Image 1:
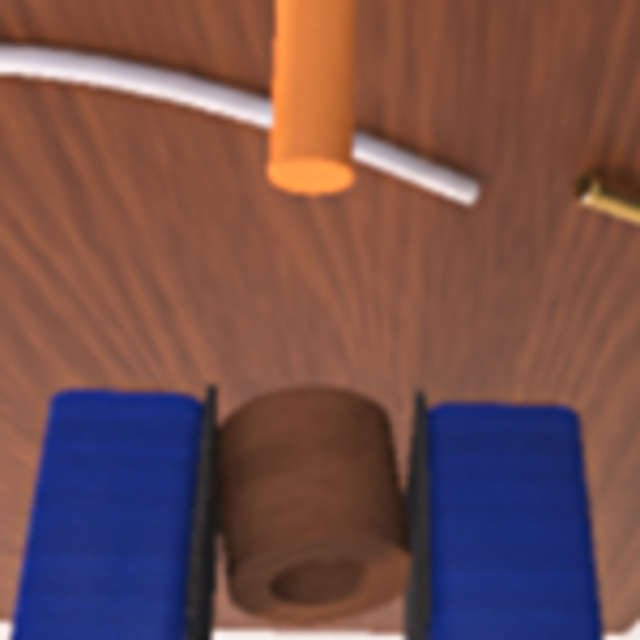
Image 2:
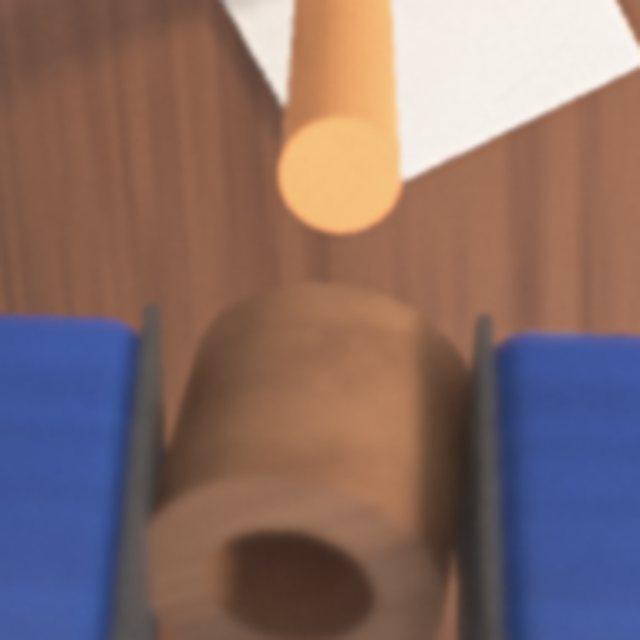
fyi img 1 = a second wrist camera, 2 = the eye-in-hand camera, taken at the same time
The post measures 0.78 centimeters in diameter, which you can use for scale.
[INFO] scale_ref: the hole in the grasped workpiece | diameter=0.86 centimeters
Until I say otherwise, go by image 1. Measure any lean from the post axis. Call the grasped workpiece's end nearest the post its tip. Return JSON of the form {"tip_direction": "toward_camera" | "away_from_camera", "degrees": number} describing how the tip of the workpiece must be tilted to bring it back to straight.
{"tip_direction": "toward_camera", "degrees": 18.9}
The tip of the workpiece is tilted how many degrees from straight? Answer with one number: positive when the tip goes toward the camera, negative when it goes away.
-18.9°
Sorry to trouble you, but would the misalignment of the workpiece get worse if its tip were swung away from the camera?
Yes
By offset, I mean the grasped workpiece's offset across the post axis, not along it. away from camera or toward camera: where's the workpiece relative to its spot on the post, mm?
toward camera, 3 mm
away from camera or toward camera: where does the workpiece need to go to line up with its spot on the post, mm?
away from camera, 3 mm
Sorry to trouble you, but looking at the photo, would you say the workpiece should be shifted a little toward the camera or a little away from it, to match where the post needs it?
away
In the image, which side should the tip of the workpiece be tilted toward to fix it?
Right
